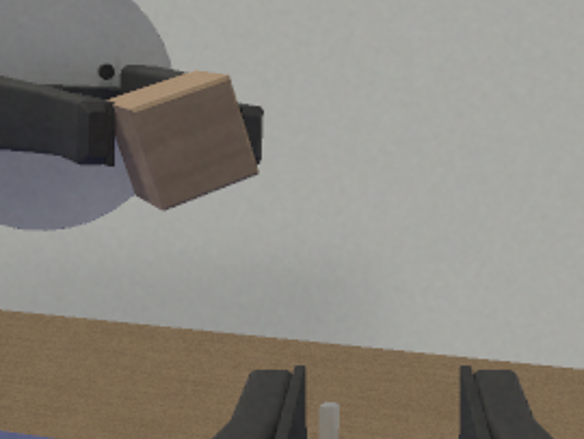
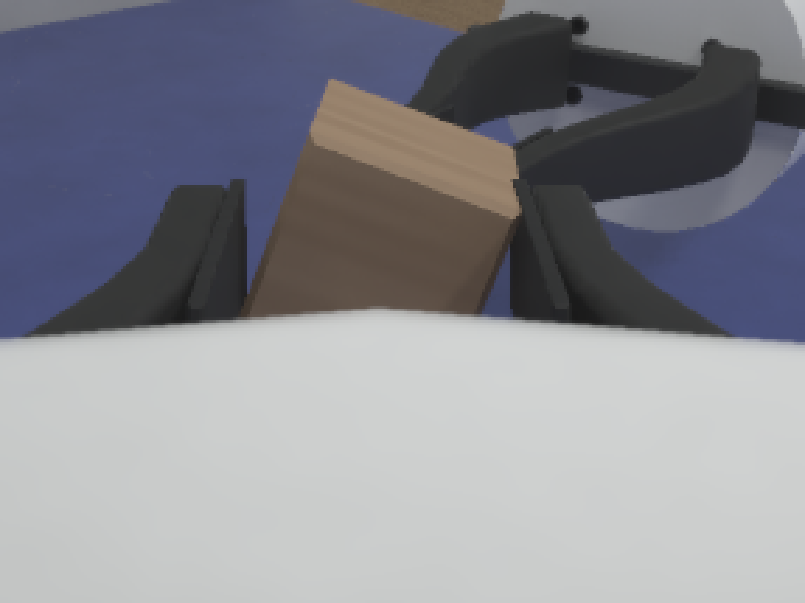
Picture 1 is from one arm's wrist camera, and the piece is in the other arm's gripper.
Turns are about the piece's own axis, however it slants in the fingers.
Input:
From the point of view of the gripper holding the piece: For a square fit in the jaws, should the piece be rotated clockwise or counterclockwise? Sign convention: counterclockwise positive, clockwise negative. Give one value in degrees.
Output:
21
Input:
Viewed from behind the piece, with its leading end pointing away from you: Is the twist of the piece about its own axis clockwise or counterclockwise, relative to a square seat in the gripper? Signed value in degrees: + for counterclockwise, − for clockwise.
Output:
-21
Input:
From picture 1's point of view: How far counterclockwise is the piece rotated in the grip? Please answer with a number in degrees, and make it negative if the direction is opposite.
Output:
21
